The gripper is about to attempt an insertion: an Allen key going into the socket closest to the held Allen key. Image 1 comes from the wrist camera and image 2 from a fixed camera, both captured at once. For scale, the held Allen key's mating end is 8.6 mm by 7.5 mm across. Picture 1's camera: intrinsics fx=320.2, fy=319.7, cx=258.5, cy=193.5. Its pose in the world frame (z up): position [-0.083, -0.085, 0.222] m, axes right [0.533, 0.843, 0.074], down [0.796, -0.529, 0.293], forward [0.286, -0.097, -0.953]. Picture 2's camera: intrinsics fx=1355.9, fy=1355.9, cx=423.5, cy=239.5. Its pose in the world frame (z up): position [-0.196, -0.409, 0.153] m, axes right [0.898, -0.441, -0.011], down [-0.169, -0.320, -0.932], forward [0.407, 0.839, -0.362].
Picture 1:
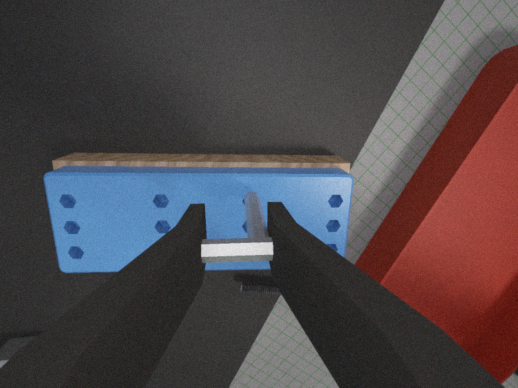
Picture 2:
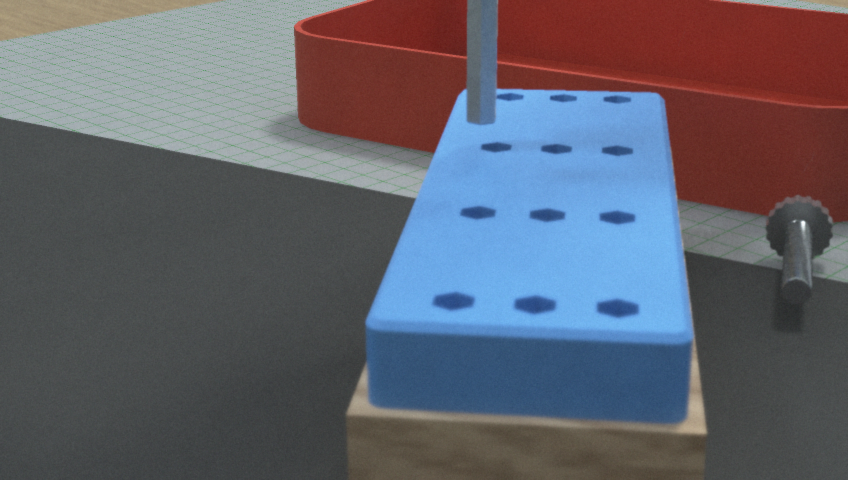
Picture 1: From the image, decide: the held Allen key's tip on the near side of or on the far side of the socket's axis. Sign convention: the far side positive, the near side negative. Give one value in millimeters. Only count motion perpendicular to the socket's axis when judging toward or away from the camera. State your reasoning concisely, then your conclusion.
Picture 1: tip at [251, 198], socket at [250, 201]
Picture 2: tip at [481, 121], socket at [496, 147]
Let g be the gap along the axis, d the offset away from picture 1's camera, and s the offset to the right in picture 1
s ≈ 1.3 mm
In picture 1 it looks -1.5 mm out along the axis: 0.32 g + 0.95 d - 0.01 s = -1.5
In picture 2 it looks 6.8 mm out along the axis: 0.95 g + 0.03 d + 0.3 s = 6.8
Solving: g = 6.9 mm, d = -3.9 mm
=> -3.9
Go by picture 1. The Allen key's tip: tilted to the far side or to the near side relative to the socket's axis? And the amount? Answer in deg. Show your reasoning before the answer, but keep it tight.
Tip at [251, 198]
50 mm back along its center line: [258, 236]
If it were straight, that would be at [258, 235]
The difference has a component of 0.7 px to the far side
At about 2.25 px/mm, that's 0.7 / 2.25 = 0.3 mm
Its rear end leans asin(0.3 / 50) = 0° that way
=> 0 deg
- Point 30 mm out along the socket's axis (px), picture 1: [253, 220]
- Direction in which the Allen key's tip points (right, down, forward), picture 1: [-0.07, -0.30, 0.95]
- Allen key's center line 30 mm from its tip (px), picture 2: [482, 7]
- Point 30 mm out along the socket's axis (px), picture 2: [497, 35]
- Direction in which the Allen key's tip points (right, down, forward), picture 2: [0.00, 0.93, 0.36]
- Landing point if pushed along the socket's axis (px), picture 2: [481, 146]
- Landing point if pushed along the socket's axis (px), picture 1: [251, 194]
